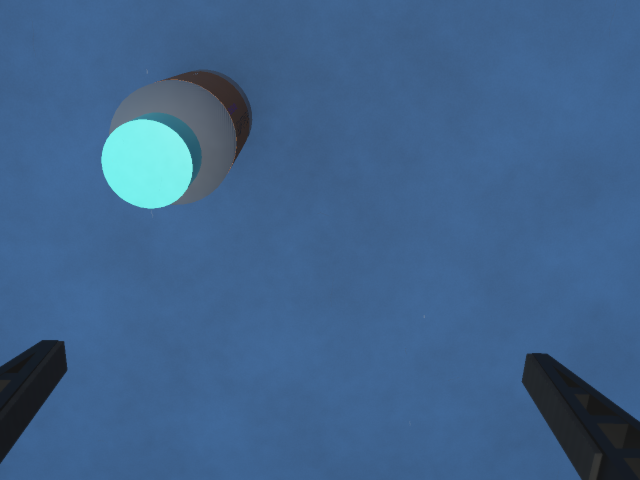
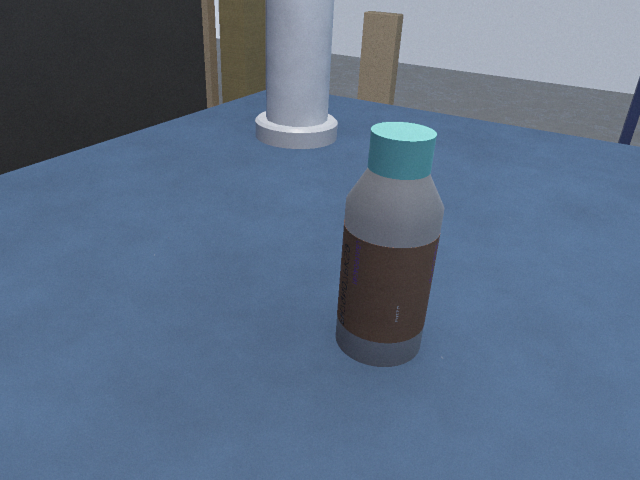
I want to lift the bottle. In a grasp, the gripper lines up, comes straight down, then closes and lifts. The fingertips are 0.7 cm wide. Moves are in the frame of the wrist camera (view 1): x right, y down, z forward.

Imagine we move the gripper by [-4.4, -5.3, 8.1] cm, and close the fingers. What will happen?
It's held firmly, and lifts cleanly.
